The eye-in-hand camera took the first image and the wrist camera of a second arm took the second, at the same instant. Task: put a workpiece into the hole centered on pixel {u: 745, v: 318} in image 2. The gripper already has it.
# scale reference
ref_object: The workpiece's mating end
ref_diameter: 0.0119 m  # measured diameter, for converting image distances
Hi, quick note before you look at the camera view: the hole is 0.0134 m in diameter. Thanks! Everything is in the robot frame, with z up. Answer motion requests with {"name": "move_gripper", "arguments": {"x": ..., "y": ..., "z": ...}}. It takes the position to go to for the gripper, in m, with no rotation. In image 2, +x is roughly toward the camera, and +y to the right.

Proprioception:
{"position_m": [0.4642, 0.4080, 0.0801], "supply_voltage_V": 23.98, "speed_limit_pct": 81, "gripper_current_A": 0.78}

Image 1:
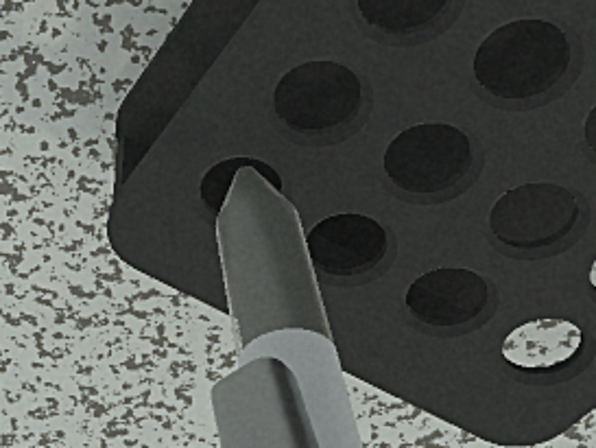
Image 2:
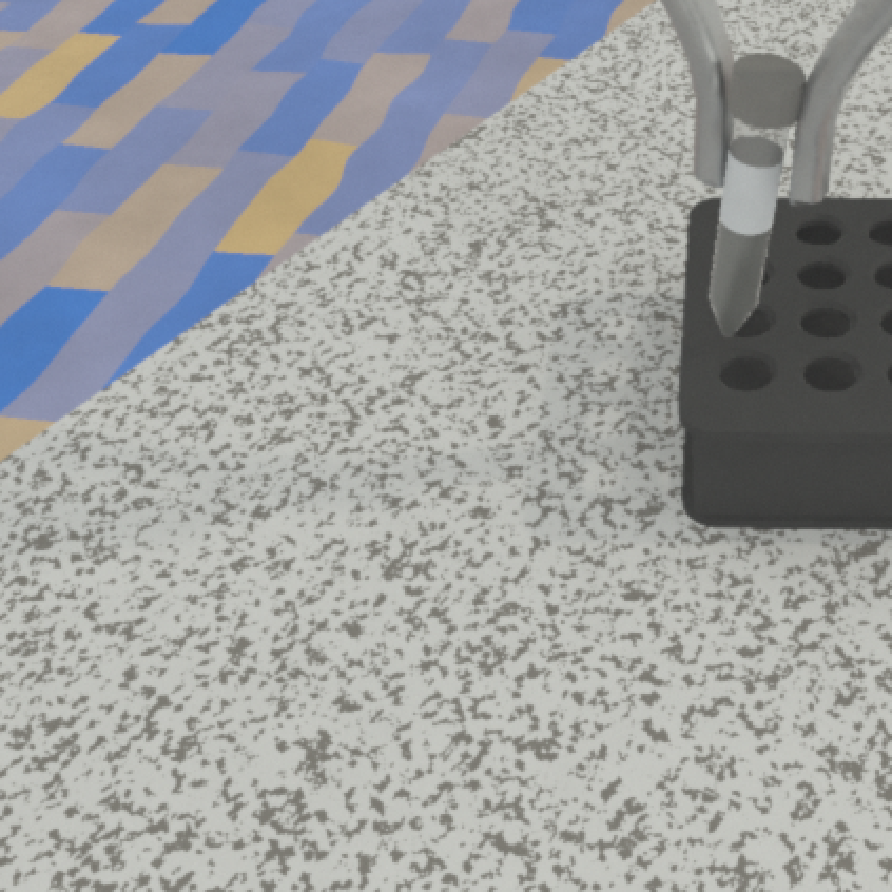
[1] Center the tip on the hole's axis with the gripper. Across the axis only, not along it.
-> {"name": "move_gripper", "arguments": {"x": 0.4505, "y": 0.4126, "z": 0.0801}}
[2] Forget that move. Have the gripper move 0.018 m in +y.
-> {"name": "move_gripper", "arguments": {"x": 0.4642, "y": 0.4260, "z": 0.0801}}
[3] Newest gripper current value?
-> 0.78 A
